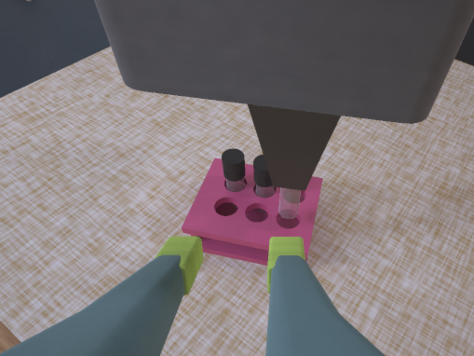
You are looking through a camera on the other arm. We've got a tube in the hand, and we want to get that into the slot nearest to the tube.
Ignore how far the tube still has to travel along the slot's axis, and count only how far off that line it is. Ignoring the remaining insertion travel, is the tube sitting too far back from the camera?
No.
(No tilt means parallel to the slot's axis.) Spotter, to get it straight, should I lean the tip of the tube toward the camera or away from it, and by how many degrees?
Away from the camera, 10°
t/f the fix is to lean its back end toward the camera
true
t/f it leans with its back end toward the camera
false
